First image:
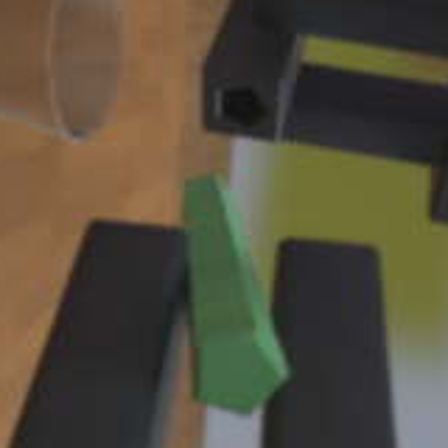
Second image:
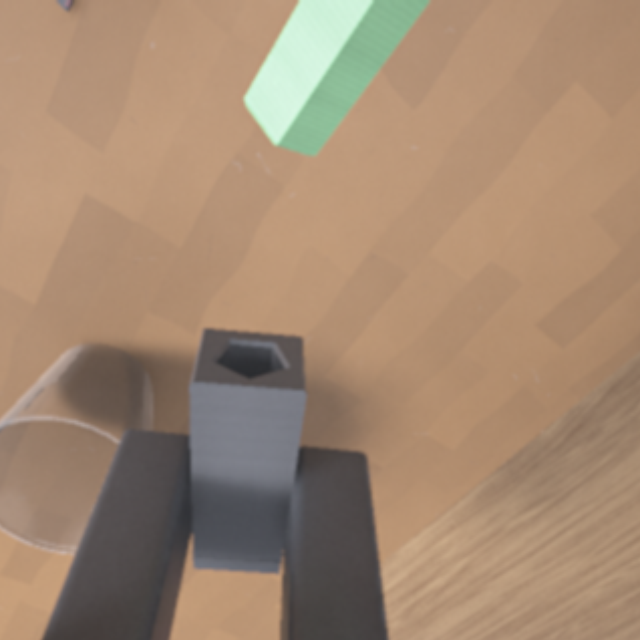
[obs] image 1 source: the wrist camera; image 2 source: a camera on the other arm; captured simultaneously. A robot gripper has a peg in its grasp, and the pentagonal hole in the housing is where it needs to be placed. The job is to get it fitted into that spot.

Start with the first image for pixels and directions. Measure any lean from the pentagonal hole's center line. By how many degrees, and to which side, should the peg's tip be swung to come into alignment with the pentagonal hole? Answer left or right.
7 degrees, right
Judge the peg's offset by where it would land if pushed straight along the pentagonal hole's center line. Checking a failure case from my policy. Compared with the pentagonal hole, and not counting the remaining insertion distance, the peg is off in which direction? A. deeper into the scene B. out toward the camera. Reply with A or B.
B
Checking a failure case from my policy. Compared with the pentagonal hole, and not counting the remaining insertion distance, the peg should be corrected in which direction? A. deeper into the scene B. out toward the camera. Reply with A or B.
A
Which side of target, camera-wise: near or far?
Near.
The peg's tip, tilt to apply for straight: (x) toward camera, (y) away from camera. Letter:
x
